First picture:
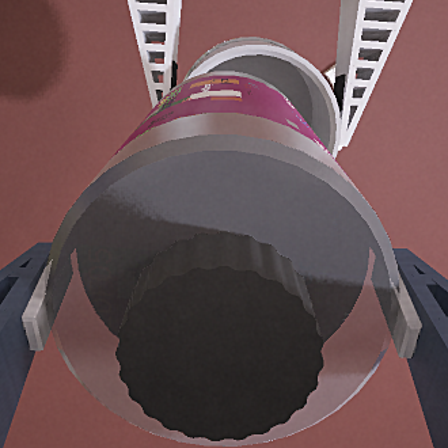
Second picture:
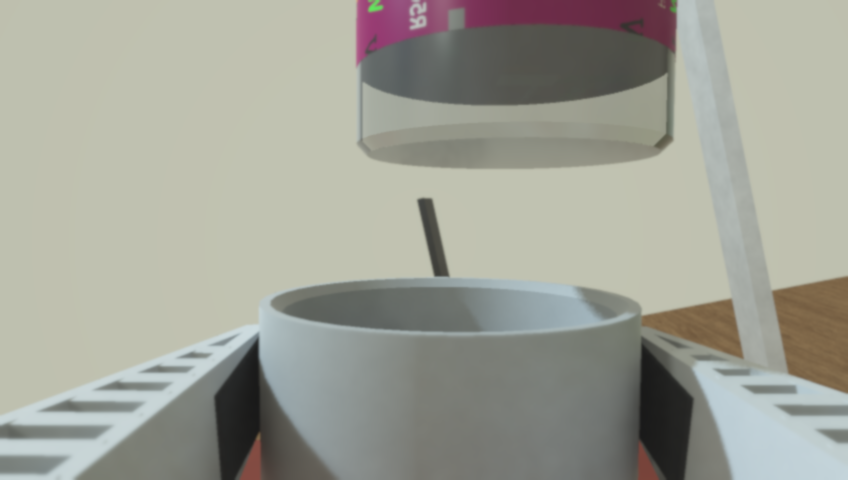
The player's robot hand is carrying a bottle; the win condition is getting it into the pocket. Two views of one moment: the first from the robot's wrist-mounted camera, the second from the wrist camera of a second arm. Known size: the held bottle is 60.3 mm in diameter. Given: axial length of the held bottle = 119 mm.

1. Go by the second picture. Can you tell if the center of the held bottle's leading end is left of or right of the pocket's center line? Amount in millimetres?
right, 12 mm
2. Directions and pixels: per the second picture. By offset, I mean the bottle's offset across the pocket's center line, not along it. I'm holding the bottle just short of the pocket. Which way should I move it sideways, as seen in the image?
Left.
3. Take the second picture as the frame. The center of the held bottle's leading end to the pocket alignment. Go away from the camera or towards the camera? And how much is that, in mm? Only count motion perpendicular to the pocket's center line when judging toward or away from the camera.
towards, 4 mm
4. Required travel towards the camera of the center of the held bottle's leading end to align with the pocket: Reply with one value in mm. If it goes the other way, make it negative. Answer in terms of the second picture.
4
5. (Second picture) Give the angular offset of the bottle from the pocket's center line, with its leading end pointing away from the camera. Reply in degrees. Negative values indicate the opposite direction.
0
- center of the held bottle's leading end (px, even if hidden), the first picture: [224, 155]
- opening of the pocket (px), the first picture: [254, 134]
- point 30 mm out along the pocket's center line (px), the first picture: [258, 151]
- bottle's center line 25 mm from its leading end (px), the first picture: [223, 175]
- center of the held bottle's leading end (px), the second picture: [508, 157]
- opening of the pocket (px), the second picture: [447, 297]
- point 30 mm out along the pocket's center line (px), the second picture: [448, 143]
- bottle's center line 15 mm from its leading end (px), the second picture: [509, 81]
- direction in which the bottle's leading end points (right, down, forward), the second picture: [-0.01, 1.00, 0.04]
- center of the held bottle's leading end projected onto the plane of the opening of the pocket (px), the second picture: [507, 295]
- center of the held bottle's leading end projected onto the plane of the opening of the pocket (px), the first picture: [224, 139]
